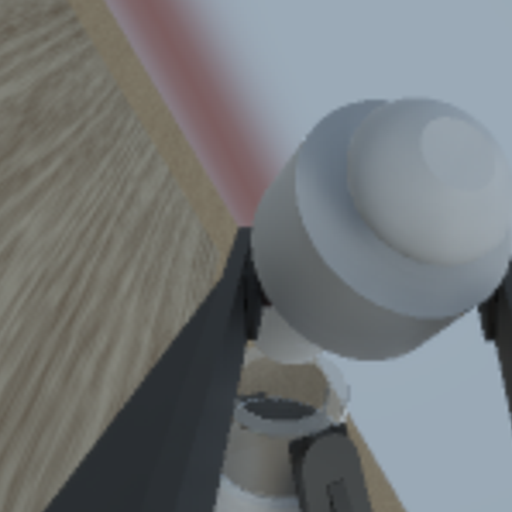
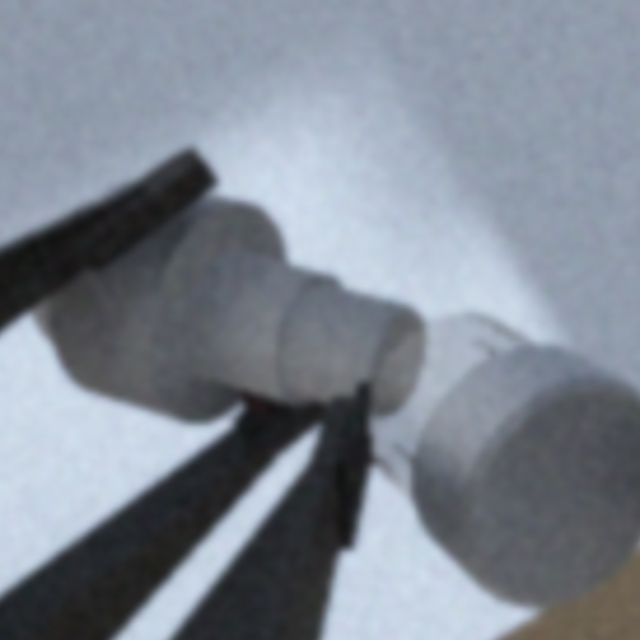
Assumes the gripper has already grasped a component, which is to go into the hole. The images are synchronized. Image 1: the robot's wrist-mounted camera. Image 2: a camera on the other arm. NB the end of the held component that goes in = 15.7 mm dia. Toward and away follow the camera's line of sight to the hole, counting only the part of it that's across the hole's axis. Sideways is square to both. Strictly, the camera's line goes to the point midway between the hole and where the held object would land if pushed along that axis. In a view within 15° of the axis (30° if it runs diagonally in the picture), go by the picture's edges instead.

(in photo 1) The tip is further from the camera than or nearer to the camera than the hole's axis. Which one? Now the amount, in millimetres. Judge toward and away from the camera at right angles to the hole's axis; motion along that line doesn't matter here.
Further, 0.3 mm
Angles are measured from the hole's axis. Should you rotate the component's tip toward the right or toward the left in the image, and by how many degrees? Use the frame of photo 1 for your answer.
Toward the right, 19°
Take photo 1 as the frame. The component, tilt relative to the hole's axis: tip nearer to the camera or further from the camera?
Further
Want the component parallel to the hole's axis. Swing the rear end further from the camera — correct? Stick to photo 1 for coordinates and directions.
Yes
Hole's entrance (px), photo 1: (281, 386)
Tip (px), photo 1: (286, 322)
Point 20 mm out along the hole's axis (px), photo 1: (289, 298)
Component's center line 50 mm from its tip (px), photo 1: (420, 190)
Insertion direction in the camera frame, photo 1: [-0.08, 0.86, 0.50]
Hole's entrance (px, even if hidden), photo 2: (450, 404)
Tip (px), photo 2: (399, 362)
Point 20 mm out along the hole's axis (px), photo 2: (379, 349)
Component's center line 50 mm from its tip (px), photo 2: (110, 282)
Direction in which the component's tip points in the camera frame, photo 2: [0.88, 0.21, -0.43]
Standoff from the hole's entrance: 14.6 mm
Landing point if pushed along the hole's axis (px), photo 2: (452, 404)
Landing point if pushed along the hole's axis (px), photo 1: (280, 385)
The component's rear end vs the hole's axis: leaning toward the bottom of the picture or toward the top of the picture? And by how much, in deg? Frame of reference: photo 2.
Down, 20°
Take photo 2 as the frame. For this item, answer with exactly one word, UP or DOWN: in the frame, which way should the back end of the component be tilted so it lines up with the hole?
UP
